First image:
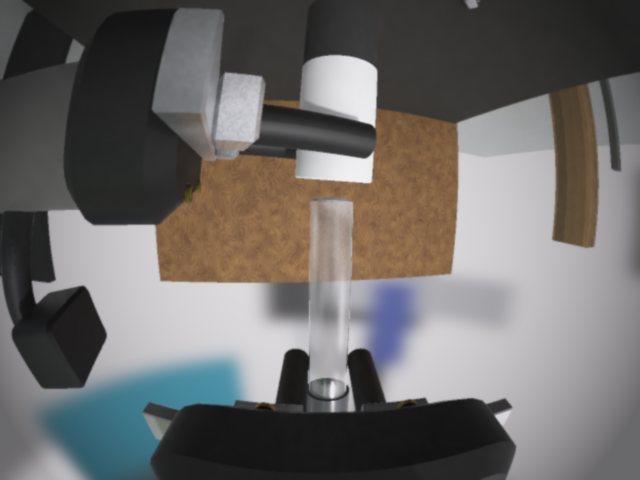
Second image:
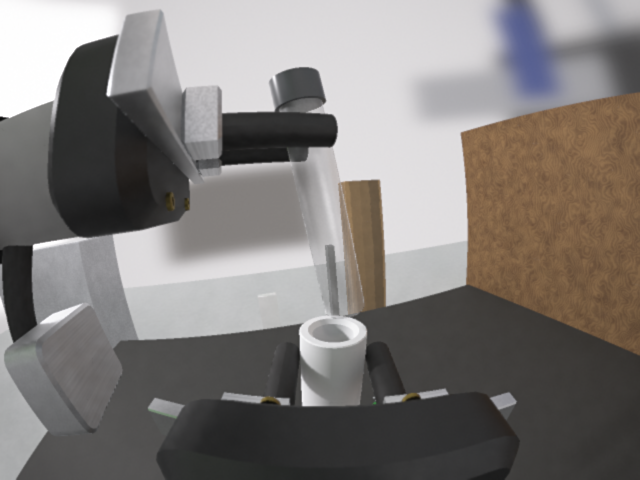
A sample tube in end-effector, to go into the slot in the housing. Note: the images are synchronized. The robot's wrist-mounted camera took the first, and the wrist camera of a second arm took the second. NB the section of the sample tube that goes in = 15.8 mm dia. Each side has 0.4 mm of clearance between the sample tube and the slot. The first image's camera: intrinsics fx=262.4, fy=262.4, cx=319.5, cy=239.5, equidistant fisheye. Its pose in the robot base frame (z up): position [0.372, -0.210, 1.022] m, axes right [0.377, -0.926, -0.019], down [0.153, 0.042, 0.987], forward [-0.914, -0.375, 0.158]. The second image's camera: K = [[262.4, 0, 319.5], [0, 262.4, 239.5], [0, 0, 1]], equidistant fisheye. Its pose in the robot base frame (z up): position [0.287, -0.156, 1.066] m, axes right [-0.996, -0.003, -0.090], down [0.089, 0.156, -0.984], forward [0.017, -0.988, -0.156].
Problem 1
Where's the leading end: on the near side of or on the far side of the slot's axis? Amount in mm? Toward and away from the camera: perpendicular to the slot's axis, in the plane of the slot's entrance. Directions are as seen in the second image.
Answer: 2.3 mm to the far side
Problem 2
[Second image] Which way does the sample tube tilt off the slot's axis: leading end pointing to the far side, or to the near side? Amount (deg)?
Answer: 3° to the far side
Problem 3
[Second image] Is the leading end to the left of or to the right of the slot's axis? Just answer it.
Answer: right
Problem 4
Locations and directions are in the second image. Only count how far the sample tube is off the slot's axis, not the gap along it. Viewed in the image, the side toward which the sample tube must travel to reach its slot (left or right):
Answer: Left
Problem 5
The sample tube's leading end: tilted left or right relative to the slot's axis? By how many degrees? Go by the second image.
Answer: 12° right
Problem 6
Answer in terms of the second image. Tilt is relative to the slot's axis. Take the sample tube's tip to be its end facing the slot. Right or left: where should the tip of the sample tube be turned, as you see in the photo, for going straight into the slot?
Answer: left
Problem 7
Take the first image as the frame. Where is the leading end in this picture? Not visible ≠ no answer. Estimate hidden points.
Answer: (331, 200)
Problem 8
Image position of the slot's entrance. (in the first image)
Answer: (333, 179)
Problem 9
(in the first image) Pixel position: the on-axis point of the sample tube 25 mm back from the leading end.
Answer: (330, 266)
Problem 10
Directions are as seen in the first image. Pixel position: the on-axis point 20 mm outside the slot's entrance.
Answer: (329, 234)
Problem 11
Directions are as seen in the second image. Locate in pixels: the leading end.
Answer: (345, 309)
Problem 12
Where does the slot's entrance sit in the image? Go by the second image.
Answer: (333, 329)
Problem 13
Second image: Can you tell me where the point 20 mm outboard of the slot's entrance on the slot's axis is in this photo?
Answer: (334, 282)
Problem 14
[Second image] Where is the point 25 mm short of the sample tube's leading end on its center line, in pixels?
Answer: (332, 249)
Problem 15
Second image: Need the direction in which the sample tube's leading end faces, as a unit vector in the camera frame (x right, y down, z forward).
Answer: [0.22, 0.96, 0.20]
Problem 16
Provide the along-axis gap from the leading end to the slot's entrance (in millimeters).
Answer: 7.8
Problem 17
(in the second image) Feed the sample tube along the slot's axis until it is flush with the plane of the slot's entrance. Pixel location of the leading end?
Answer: (344, 327)
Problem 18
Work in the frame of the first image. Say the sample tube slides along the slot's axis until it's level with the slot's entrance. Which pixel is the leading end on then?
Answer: (332, 179)
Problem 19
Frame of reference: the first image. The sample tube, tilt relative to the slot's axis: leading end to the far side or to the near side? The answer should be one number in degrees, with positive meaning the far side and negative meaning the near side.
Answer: 13
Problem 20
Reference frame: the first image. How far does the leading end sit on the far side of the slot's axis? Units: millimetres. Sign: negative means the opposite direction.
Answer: 5.0
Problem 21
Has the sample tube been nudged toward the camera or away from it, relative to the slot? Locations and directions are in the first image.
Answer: Away from it
